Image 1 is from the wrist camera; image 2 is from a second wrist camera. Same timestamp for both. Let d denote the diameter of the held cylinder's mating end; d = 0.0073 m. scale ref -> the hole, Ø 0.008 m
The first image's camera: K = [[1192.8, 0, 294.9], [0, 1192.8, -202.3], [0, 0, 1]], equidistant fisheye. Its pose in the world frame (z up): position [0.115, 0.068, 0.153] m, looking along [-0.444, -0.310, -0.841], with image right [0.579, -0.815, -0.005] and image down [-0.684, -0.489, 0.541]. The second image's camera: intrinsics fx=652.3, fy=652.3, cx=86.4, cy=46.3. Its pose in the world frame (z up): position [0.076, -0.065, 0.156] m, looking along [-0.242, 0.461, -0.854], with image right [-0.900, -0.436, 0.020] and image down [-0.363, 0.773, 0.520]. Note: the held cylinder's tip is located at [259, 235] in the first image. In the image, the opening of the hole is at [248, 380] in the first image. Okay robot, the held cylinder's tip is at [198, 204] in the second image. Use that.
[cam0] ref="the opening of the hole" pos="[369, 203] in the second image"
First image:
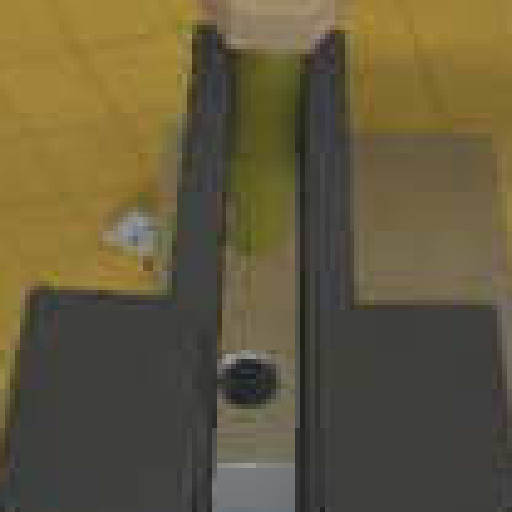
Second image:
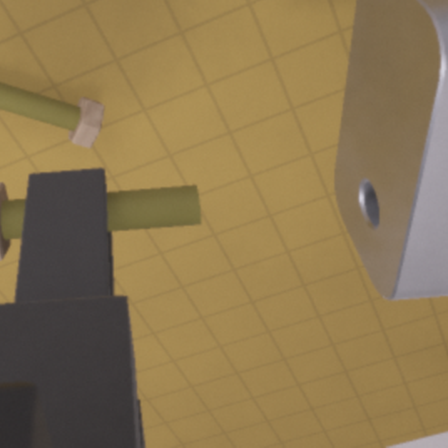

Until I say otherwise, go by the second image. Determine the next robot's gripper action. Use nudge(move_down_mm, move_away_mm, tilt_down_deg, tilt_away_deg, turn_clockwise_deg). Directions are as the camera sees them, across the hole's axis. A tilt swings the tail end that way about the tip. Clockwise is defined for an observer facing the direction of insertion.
nudge(2.5, -2.3, 1, -1, 0)
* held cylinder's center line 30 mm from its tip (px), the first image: [269, 57]
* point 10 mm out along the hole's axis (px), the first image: [251, 344]
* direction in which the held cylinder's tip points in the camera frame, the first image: [-0.05, 0.85, 0.52]
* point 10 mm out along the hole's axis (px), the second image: [313, 208]
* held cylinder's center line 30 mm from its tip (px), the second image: [38, 217]
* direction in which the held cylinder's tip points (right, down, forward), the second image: [0.99, -0.09, -0.06]
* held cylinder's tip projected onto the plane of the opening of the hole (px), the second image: [361, 190]
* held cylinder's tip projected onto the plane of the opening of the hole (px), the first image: [249, 359]
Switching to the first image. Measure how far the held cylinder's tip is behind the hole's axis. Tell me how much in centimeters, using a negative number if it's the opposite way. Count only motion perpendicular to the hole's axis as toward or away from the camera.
0.34
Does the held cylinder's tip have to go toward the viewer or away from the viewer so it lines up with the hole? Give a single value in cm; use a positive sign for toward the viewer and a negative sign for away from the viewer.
0.34
